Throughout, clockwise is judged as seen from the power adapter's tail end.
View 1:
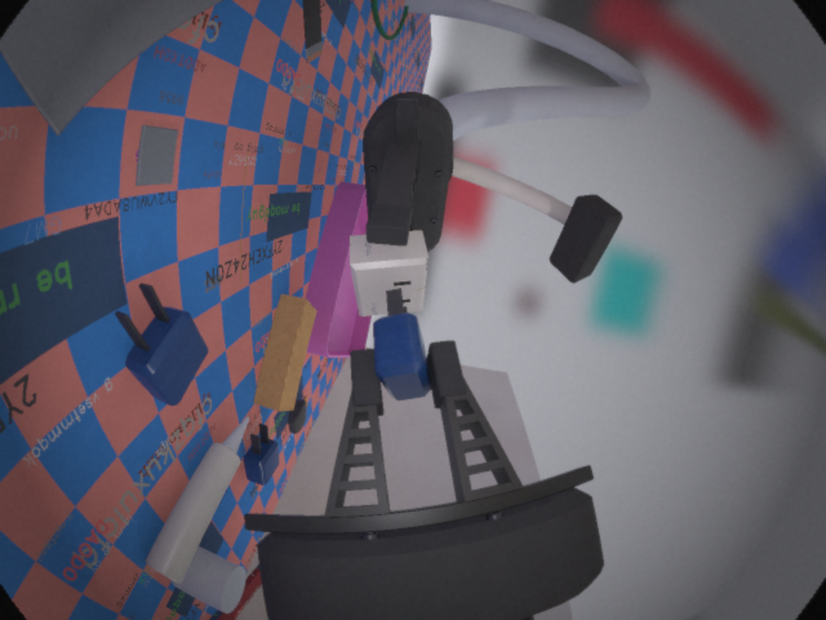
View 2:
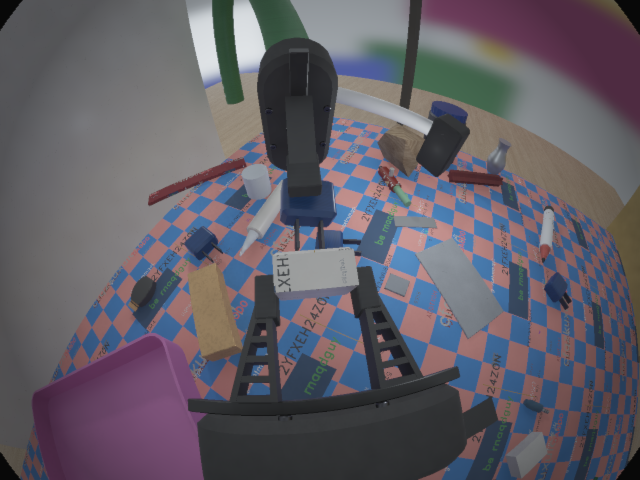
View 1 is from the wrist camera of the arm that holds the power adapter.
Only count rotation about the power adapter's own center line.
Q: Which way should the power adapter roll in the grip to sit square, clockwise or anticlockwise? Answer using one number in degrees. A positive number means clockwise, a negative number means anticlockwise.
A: 11
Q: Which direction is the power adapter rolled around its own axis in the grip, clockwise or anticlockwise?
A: Anticlockwise
